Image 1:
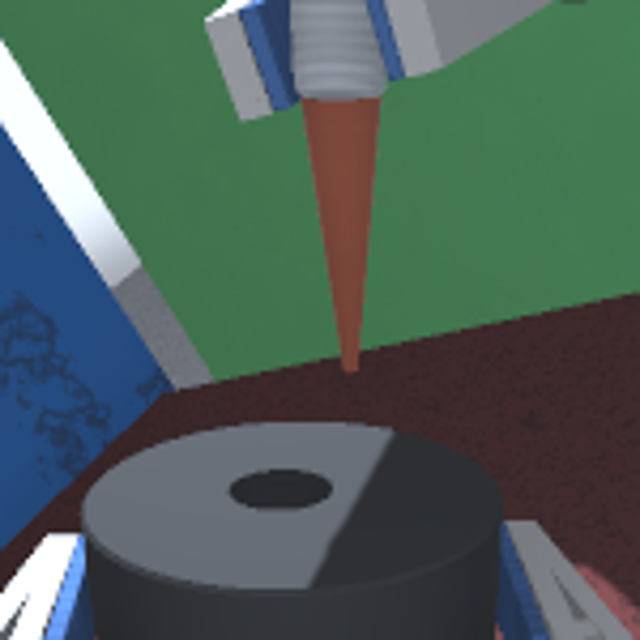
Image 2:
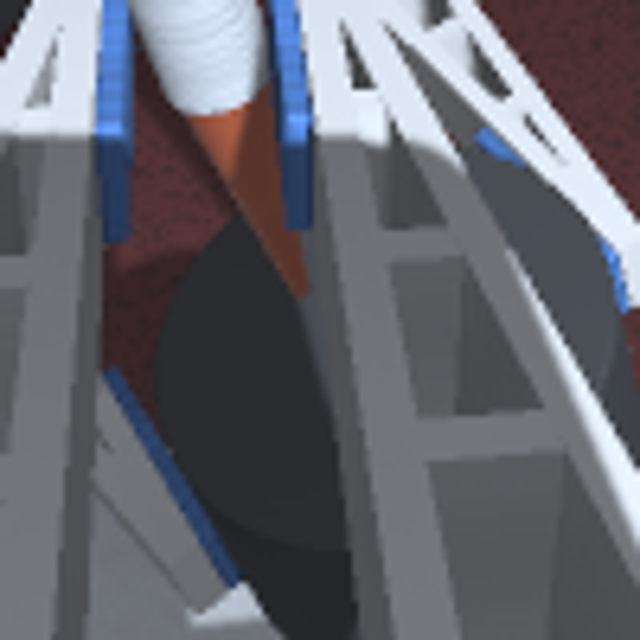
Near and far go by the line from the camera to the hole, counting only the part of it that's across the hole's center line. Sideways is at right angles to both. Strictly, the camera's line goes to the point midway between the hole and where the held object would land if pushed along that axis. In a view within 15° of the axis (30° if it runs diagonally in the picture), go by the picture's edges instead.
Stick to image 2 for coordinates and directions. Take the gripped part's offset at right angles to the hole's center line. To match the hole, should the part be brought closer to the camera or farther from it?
Farther
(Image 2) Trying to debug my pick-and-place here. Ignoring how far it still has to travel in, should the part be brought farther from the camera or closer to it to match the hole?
Farther
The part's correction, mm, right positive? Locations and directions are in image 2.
9 mm
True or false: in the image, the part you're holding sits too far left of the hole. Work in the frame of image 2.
True
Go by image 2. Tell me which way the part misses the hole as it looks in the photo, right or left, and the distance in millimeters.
Left, 9 millimeters
